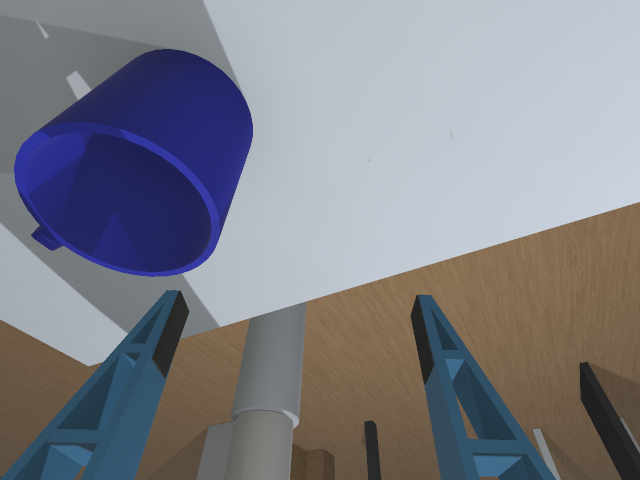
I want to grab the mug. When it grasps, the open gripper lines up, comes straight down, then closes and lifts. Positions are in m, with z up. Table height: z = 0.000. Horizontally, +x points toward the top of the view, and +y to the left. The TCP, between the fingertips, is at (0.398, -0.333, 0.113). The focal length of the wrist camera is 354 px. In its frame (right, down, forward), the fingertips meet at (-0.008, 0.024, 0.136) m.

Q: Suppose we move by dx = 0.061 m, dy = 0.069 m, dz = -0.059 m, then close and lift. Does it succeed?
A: No.

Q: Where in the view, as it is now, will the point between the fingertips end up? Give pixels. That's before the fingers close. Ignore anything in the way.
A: (127, 85)

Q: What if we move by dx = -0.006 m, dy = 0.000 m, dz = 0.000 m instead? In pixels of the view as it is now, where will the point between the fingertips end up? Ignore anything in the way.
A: (299, 313)

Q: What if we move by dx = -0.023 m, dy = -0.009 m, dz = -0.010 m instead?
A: (321, 317)

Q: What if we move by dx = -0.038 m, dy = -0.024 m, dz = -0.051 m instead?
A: (350, 272)

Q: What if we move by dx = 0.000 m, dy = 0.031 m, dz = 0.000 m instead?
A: (218, 301)

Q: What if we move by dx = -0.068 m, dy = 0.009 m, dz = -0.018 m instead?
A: (290, 351)

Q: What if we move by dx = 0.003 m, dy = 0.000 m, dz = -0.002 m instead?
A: (298, 294)

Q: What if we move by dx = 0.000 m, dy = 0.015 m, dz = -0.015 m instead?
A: (264, 274)

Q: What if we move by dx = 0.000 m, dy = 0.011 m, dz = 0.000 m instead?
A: (271, 302)
